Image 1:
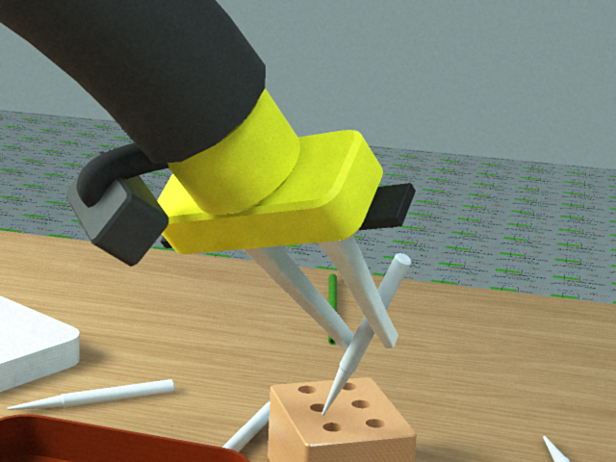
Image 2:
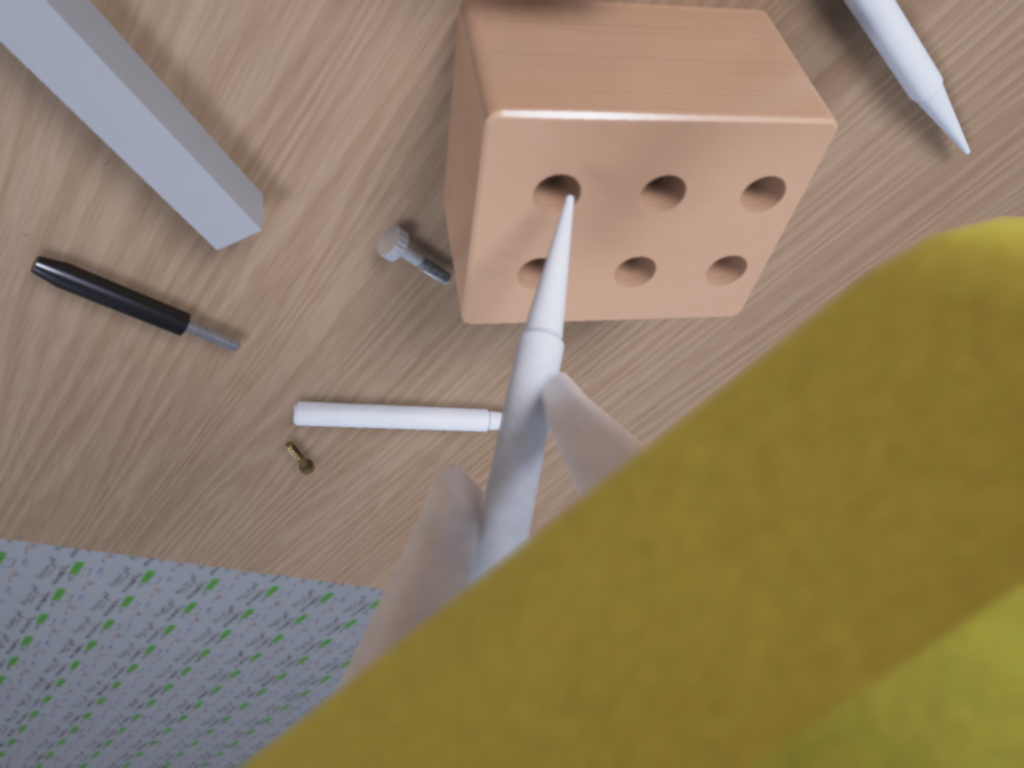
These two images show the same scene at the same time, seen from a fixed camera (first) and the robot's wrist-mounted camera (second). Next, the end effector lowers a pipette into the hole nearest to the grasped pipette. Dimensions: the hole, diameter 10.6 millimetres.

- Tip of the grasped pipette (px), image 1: (323, 414)
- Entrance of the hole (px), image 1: (332, 427)
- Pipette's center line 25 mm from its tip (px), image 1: (341, 379)
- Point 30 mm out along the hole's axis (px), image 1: (335, 374)
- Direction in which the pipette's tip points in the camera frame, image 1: [-0.37, 0.80, 0.48]
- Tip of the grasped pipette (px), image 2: (570, 197)
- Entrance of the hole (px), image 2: (556, 194)
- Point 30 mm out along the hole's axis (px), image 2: (586, 297)
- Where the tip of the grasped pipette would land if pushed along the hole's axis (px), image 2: (562, 172)
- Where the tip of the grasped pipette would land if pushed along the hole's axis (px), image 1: (322, 427)
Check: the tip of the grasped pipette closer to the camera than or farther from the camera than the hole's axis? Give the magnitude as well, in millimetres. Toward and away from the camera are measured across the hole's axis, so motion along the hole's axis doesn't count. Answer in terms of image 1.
2 mm closer
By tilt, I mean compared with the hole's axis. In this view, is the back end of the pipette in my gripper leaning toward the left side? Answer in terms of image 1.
No
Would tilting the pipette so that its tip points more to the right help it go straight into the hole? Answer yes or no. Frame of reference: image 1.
yes
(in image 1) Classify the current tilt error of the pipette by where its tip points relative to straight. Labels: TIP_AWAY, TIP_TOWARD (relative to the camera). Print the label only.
TIP_AWAY
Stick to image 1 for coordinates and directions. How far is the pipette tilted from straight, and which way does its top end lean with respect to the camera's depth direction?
12.8 degrees, top end toward the camera
